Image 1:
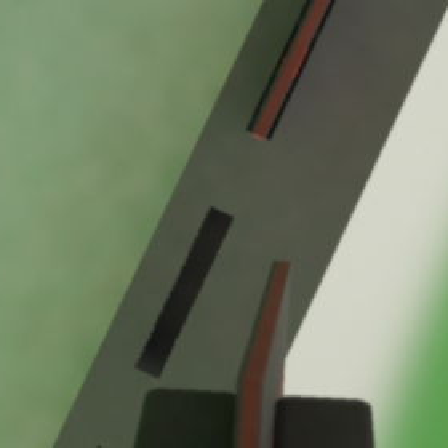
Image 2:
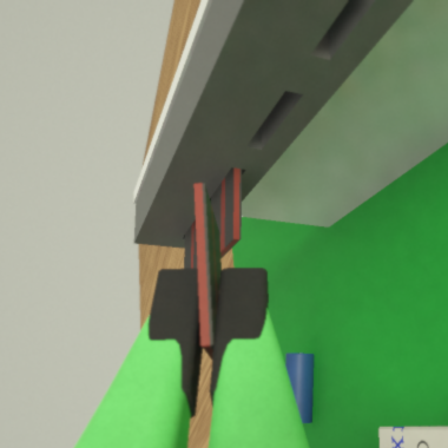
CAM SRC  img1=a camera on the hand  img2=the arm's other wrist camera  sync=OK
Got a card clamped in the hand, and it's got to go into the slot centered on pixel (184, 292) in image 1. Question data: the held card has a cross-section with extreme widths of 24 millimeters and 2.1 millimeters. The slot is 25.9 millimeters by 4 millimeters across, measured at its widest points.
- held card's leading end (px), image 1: (276, 359)
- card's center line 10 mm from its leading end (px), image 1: (268, 399)
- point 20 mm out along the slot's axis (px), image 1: (163, 335)
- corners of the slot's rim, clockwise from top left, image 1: (210, 205), (234, 217), (158, 379), (134, 367)
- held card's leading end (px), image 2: (207, 209)
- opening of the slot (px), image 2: (272, 123)
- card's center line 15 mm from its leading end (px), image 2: (211, 276)
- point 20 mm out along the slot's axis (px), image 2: (273, 207)
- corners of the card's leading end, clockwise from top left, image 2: (194, 183), (204, 182), (219, 231), (210, 232)
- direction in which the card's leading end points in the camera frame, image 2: [-0.09, -0.95, 0.31]
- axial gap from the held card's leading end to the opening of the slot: 21 mm
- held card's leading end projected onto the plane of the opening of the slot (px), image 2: (209, 119)
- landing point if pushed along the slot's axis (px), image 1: (277, 309)
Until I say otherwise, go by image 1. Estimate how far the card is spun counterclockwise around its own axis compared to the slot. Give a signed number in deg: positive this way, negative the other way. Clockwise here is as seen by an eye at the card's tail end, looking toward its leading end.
21.9
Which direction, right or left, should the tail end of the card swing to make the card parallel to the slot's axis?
right
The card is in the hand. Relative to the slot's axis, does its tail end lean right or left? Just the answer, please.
left
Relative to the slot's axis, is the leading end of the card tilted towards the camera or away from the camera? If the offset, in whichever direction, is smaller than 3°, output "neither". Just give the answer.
towards
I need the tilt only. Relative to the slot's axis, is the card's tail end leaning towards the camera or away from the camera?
away
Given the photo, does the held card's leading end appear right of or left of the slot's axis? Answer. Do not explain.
right
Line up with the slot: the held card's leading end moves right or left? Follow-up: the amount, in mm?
14 mm left
